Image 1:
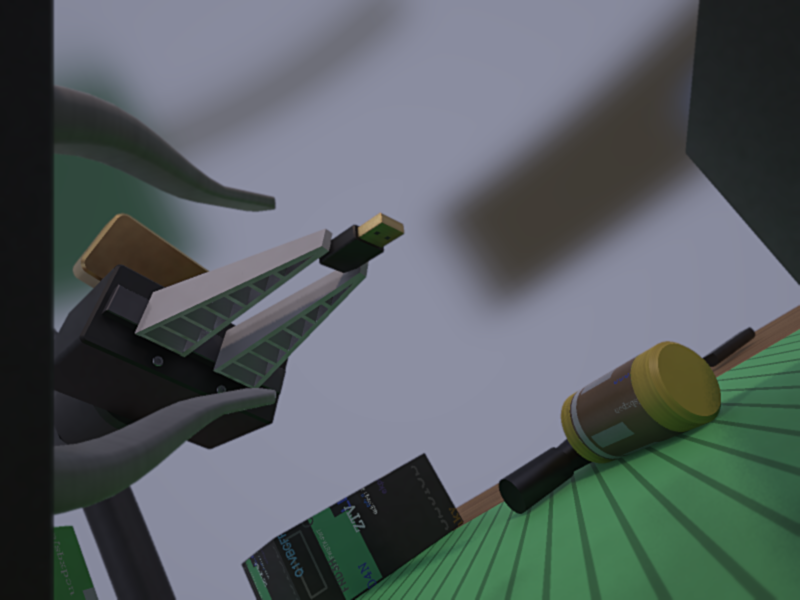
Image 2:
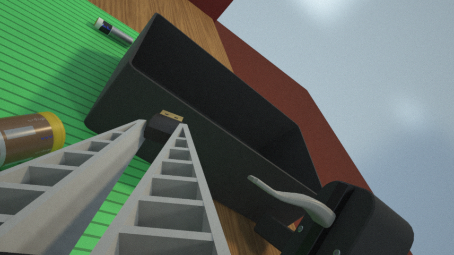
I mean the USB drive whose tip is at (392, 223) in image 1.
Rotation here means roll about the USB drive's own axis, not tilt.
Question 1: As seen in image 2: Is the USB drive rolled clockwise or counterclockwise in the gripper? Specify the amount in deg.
clockwise, 16°
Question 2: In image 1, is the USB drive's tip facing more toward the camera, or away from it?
toward
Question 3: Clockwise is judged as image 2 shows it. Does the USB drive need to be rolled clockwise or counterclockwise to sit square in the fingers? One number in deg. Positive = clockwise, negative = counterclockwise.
-16
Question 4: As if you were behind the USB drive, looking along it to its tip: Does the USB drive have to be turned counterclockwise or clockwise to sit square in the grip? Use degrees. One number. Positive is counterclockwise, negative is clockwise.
16
